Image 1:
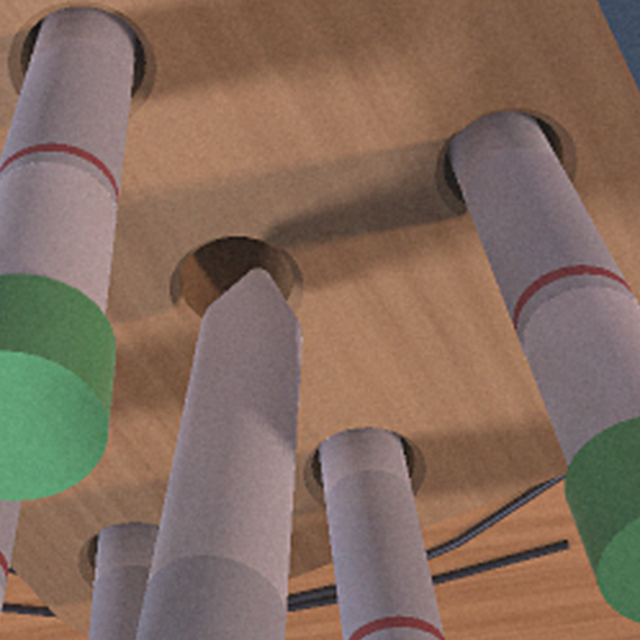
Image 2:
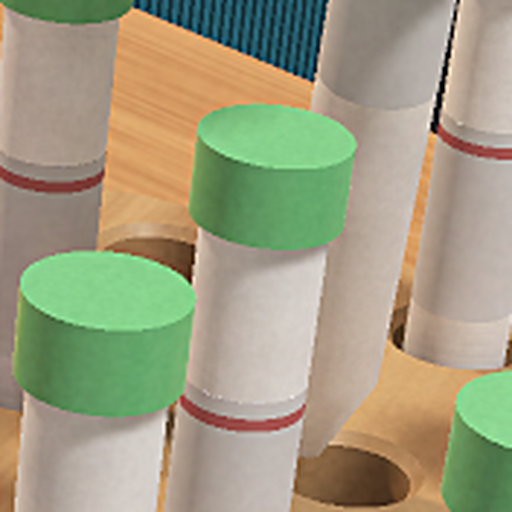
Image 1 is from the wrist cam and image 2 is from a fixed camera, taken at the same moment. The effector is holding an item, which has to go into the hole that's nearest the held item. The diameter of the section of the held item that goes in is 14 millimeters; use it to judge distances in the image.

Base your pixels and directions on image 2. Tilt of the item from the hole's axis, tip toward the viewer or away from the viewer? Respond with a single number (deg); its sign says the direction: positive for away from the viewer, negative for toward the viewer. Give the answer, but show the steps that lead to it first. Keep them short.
If it were straight, the item would be seen about 62° from end-on
It's seen about 53° from end-on
Its back end leans 62 - 53 = 9° toward the viewer, so its tip points away from the viewer
=> +9

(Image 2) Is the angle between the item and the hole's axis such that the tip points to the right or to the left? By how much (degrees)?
2° left

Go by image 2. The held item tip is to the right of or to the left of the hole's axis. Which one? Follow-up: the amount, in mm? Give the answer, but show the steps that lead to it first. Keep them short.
Tip at (307, 449), hole at (344, 467)
Gap along the axis ≈ 2.0 mm
Pushed straight in, it lands at (305, 463)
Its miss has a component of 39.0 px to the left
Scale that way ≈ 7.96 px/mm
Offset = 39.0 / 7.96 = 4.9 mm
=> 4.9 mm left
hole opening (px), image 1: (236, 289)
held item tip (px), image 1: (258, 278)
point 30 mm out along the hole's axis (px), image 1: (245, 457)
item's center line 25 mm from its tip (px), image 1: (242, 400)
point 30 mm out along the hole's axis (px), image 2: (378, 249)
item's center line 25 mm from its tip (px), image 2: (338, 284)
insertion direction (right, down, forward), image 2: [-0.09, 0.81, 0.57]
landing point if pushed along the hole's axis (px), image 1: (258, 269)

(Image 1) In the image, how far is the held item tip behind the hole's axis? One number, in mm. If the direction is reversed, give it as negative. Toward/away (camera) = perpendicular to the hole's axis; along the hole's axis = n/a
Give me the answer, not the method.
-3.6

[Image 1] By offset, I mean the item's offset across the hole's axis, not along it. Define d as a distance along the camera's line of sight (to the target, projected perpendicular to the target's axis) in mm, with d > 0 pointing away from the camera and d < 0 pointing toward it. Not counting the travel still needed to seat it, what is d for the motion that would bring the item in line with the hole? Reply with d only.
3.6

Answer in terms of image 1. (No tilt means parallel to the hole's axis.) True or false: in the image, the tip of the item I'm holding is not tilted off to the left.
True

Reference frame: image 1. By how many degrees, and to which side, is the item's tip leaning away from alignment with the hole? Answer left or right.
7 degrees, right
